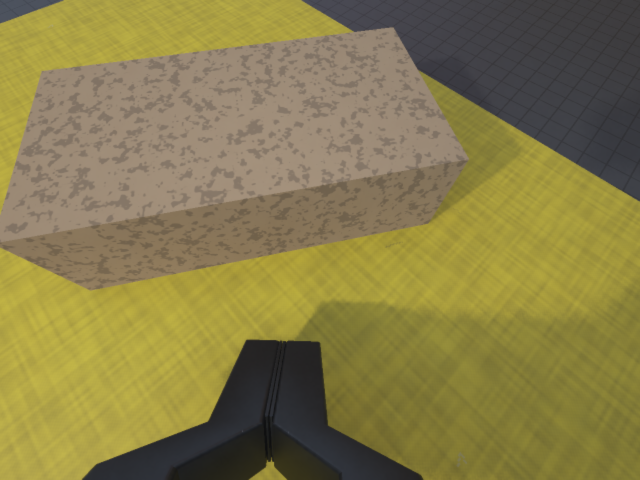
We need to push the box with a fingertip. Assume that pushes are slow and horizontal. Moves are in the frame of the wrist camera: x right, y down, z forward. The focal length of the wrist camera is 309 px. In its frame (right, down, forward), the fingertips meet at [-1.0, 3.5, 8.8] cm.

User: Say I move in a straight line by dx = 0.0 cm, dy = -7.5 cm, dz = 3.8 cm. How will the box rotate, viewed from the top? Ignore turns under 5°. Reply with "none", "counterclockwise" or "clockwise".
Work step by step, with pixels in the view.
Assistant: The push goes from [283, 361] to [293, 141].
In the view, it goes mostly up.
The center of mass is at [248, 152]. Projected to the push's height, it's at [251, 163].
The push's line passes right of the center of mass.
Pushing up, right of the center of mass, turns it counterclockwise.
Answer: counterclockwise

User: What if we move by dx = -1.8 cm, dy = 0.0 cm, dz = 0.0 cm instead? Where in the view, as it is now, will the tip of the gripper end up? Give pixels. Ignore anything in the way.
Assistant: [218, 361]
